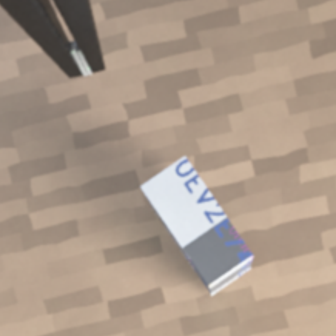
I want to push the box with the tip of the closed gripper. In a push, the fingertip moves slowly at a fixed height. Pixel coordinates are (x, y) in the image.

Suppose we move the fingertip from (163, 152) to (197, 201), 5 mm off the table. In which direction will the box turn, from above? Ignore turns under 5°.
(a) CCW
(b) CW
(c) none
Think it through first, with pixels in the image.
In the image, it goes mostly down.
The center of mass is at (199, 230). Projected to the push's height, it's at (200, 237).
The push's line passes right of the center of mass.
Pushing down, right of the center of mass, turns it clockwise.
Answer: b
